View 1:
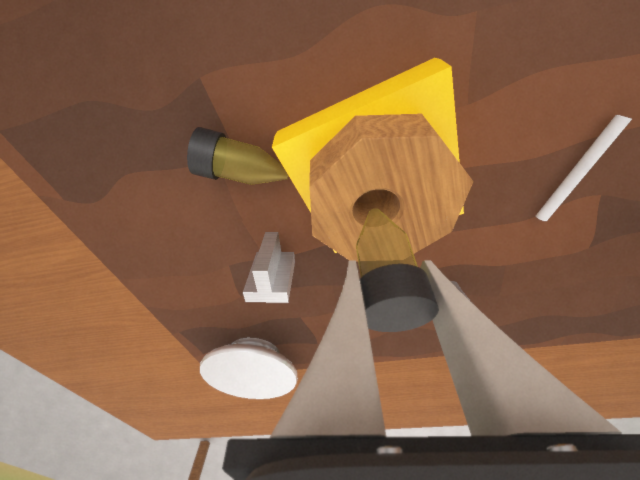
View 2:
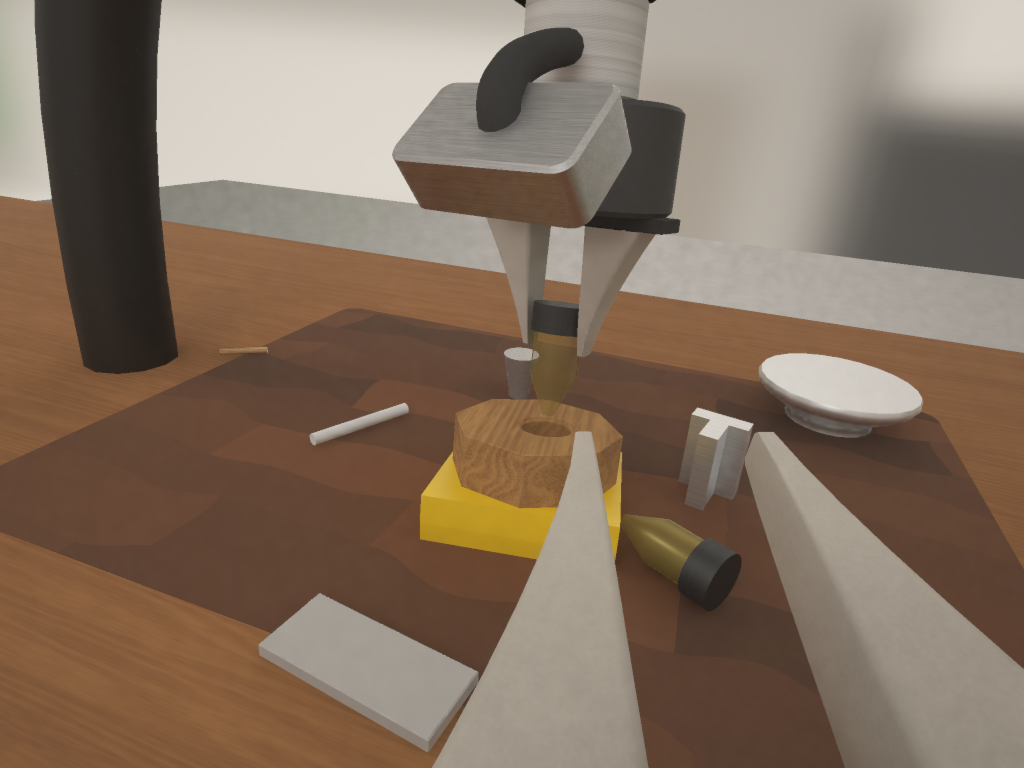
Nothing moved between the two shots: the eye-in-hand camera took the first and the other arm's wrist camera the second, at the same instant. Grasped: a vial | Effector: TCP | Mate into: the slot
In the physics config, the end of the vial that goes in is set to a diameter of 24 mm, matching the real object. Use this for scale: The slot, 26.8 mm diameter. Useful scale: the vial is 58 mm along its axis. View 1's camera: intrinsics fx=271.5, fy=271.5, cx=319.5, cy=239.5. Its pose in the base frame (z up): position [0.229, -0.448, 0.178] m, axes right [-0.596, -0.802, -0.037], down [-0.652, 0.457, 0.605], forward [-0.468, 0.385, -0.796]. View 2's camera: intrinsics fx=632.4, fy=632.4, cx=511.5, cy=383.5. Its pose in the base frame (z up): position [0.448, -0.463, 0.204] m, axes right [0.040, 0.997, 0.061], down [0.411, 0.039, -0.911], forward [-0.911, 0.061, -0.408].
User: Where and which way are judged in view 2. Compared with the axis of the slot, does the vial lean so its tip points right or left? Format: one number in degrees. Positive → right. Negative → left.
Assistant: -1

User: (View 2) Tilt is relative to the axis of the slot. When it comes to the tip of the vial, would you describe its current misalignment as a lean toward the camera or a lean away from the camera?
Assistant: Toward

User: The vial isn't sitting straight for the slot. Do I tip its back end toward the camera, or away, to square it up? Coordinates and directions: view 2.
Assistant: Toward

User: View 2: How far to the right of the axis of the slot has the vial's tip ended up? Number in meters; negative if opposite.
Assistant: 0.0000

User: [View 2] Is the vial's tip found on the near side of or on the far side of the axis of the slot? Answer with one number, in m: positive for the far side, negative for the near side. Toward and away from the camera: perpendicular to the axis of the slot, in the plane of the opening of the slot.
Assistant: -0.0077

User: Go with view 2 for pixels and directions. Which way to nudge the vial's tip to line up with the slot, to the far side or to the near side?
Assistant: far side
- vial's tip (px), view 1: (374, 212)
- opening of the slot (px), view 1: (376, 211)
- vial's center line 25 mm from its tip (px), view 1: (383, 249)
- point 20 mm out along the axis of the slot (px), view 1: (383, 236)
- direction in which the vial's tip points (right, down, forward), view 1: [-0.03, -0.74, 0.67]
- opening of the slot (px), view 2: (546, 426)
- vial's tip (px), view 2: (547, 414)
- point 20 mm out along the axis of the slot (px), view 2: (550, 390)
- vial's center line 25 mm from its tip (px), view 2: (554, 367)
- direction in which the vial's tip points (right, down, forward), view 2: [-0.11, 0.97, 0.23]
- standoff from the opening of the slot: 0.0095 m
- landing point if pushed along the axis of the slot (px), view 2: (546, 431)
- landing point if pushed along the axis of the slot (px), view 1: (371, 201)

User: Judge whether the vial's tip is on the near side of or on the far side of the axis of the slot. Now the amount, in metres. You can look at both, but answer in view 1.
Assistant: 0.0076 m to the near side
